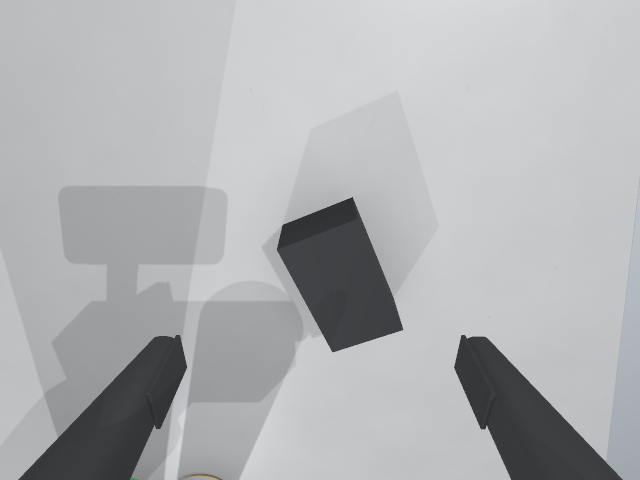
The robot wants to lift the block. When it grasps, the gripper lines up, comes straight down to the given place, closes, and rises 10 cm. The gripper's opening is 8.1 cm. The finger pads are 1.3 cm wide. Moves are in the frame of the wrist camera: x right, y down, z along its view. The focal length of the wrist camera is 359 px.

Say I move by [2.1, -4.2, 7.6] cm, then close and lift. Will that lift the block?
No
